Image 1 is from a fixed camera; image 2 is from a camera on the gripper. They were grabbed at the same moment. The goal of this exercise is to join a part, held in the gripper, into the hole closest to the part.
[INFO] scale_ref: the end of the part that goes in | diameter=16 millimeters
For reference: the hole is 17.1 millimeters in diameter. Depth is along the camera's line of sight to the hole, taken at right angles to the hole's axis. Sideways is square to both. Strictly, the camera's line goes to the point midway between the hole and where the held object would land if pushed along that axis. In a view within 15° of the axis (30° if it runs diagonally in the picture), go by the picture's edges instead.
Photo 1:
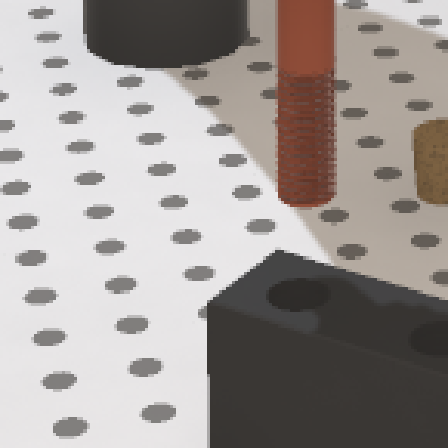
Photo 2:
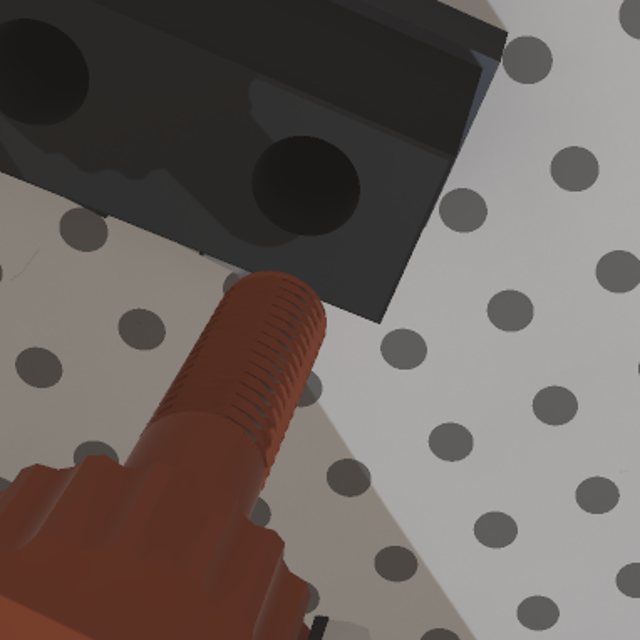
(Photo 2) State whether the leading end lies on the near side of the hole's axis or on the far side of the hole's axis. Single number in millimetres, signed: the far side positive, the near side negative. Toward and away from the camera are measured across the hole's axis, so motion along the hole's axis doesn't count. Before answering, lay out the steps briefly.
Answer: Photo 2: leading end at (274, 317), hole at (305, 186)
Photo 1: leading end at (306, 195), hole at (298, 294)
Let g be the gap along the axis, d the offset away from photo 2's camera, and s the offset to the right in photo 2
s ≈ 4.9 mm
In photo 2 it looks 18.8 mm out along the axis: 0.42 g + 0.91 d - 0.02 s = 18.8
In photo 1 it looks 26.0 mm out along the axis: 0.87 g + 0.39 d + 0.31 s = 26.0
Solving: g = 23.7 mm, d = 9.8 mm
Final answer: 9.8
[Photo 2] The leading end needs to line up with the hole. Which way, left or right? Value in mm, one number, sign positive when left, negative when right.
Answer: 4.9
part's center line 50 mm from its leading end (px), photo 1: (305, 24)
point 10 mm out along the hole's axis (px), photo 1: (298, 261)
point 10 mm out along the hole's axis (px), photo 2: (292, 211)
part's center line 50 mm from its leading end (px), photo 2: (170, 525)
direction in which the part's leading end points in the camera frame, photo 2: [-0.01, -0.36, 0.93]
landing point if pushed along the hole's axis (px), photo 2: (308, 249)
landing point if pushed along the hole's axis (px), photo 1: (306, 274)
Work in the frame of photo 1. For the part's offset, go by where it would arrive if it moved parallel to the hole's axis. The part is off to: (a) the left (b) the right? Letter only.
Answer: b
